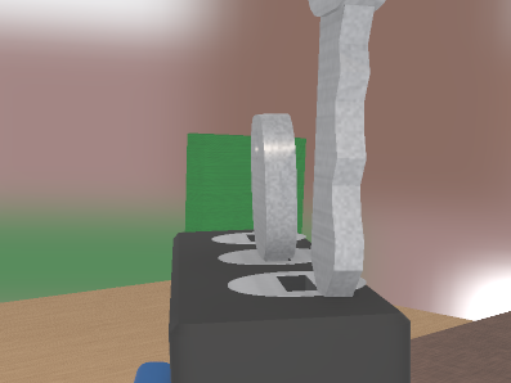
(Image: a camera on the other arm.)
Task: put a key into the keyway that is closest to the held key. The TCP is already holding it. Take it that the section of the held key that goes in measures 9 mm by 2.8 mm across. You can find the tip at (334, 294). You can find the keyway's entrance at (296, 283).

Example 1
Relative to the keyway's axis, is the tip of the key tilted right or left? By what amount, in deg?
Left, 3°

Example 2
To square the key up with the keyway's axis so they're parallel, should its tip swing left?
No

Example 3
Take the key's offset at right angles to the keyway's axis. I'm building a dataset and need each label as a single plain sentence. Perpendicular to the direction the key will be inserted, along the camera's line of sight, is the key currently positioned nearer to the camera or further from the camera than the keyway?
It is positioned nearer to the camera.

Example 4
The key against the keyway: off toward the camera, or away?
toward the camera

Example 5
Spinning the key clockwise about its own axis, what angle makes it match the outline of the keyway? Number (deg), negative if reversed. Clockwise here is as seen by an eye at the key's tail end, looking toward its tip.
5

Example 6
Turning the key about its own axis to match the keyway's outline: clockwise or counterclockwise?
Clockwise

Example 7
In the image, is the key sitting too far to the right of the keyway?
Yes
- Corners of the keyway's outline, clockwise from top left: (275, 276), (305, 275), (320, 290), (286, 292)
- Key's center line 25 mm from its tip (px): (346, 32)
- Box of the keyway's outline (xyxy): [275, 275, 320, 292]
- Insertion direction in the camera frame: [0.03, 0.99, 0.16]
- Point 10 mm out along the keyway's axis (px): (294, 190)
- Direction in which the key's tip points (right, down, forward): [-0.03, 0.99, 0.15]
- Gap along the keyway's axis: 0.2 mm
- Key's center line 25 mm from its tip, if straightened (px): (330, 31)
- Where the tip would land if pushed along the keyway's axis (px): (334, 296)
